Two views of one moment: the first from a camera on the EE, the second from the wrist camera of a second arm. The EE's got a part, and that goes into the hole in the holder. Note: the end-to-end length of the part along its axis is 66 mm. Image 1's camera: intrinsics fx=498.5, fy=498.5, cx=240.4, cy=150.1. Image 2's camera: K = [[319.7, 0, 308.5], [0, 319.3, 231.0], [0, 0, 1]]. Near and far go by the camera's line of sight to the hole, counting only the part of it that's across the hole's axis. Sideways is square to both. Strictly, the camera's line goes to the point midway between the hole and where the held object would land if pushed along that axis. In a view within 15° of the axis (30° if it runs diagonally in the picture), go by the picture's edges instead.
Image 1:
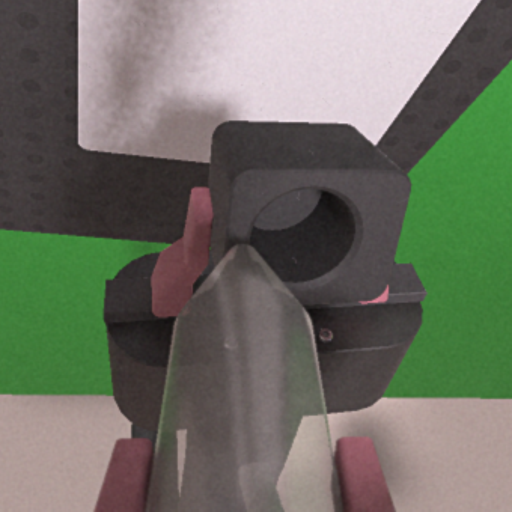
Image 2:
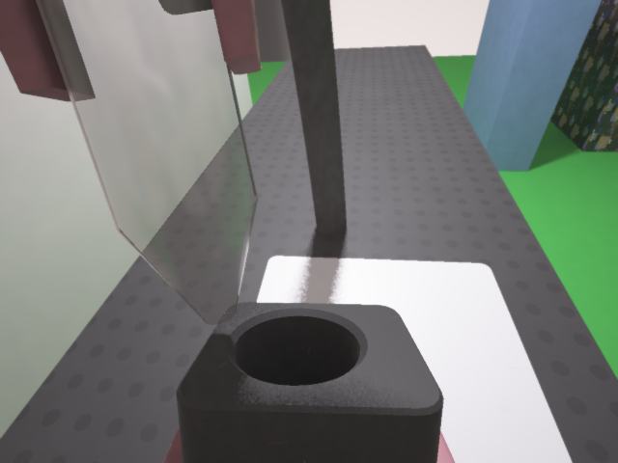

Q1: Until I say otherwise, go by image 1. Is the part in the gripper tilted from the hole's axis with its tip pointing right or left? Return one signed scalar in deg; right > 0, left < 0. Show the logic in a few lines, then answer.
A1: Tip at (242, 255)
50 mm back along its center line: (243, 451)
If it were straight, that would be at (297, 432)
The difference has a component of 57.2 px left
At about 6.12 px/mm, that's 57.2 / 6.12 = 9.3 mm
Its tail end leans asin(9.3 / 50) = 11° that way, so its tip points right
Final answer: +11
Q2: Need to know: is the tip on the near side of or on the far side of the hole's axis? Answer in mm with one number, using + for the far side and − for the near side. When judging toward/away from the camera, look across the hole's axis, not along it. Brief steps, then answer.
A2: Image 1: tip at (242, 255), hole at (305, 241)
Image 2: tip at (220, 316), hole at (297, 338)
Let g be the gap along the axis, d the offset away from image 1's camera, and s the offset to the right in image 1
s ≈ -16.6 mm
In image 1 it looks -4.0 mm out along the axis: 0.61 g + 0.79 d + 0.08 s = -4.0
In image 2 it looks 5.3 mm out along the axis: 0.86 g - 0.47 d + 0.19 s = 5.3
Solving: g = 5.6 mm, d = -7.7 mm
Final answer: -7.7
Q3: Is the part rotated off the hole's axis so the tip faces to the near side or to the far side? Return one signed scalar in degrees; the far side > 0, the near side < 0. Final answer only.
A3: 0
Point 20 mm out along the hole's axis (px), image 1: (329, 288)
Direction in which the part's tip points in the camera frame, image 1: [0.00, -0.46, 0.89]
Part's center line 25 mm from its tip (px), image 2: (192, 215)
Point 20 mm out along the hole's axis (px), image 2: (297, 258)
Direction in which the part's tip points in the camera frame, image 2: [0.16, 0.95, 0.28]
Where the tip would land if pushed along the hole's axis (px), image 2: (221, 337)
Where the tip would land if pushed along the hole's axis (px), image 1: (238, 243)
